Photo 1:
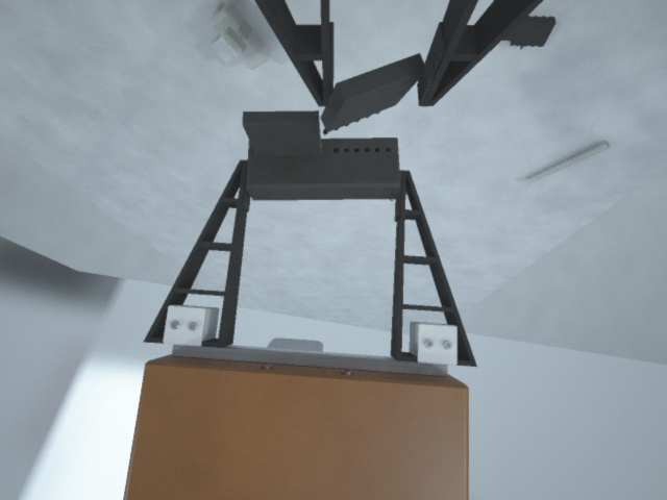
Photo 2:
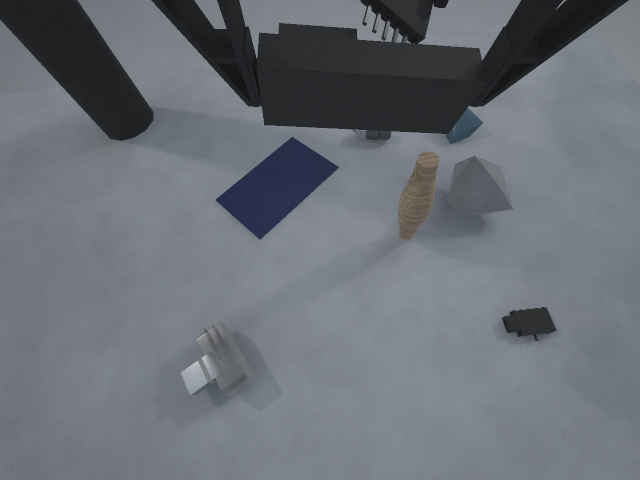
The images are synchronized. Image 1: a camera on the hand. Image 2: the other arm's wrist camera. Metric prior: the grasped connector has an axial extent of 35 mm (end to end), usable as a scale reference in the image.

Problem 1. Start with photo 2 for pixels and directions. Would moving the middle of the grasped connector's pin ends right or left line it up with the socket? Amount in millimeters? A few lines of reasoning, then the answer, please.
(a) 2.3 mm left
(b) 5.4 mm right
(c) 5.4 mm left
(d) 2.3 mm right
Leading end at (388, 42), socket at (407, 86)
Gap along the axis ≈ 21.9 mm
Pushed straight in, it lands at (392, 84)
Its miss has a component of 14.6 px left
Scale that way ≈ 2.68 px/mm
Offset = 14.6 / 2.68 = 5.4 mm
Final answer: b
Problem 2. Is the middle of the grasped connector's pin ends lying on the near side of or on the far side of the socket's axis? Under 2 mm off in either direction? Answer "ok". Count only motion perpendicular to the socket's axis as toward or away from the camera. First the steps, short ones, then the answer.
Photo 2: leading end at (388, 42), socket at (407, 86)
Photo 1: leading end at (351, 122), socket at (361, 149)
Let g be the gap along the axis, d the offset away from photo 2's camera, and s the offset to the right in photo 2
s ≈ -5.5 mm
In photo 2 it looks 18.0 mm out along the axis: 0.73 g - 0.68 d - 0.02 s = 18.0
In photo 1 it looks 10.2 mm out along the axis: 0.52 g + 0.83 d - 0.2 s = 10.2
Solving: g = 21.9 mm, d = -2.8 mm
Final answer: Near side
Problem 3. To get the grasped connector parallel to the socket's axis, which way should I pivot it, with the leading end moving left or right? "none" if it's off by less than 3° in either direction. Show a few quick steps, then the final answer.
Leading end at (388, 42)
10 mm back along its center line: (393, 21)
If it were straight, that would be at (386, 24)
The difference has a component of 7.5 px right
At about 2.52 px/mm, that's 7.5 / 2.52 = 3.0 mm
Its back end leans asin(3.0 / 10) = 17° that way, so its leading end points left
Final answer: Right
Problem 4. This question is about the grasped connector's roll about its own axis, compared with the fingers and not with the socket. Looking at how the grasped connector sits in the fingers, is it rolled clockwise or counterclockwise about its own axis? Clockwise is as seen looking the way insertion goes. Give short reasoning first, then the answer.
Across its leading end, its midline runs from (363, 22) to (411, 60)
Square in the fingers, that would run from (357, 33) to (419, 51)
So it's rolled about 26° counterclockwise
Final answer: Counterclockwise
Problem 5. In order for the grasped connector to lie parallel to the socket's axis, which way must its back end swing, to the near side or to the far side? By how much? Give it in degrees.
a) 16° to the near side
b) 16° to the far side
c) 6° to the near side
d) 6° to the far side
d
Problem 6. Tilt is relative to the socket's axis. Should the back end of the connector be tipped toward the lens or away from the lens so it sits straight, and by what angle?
Away from the lens, 6°
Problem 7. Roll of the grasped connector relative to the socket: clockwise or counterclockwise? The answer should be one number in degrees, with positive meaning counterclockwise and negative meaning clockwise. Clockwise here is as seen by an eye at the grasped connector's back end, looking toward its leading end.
27
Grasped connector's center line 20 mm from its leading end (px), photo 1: (367, 99)
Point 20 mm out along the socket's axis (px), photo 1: (365, 124)
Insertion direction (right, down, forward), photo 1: [0.01, 0.24, 0.97]
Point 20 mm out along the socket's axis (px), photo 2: (402, 48)
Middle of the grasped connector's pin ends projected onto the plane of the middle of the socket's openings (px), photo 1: (349, 150)
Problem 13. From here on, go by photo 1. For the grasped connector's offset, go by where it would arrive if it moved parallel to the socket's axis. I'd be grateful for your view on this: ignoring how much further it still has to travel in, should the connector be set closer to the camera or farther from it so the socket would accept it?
farther
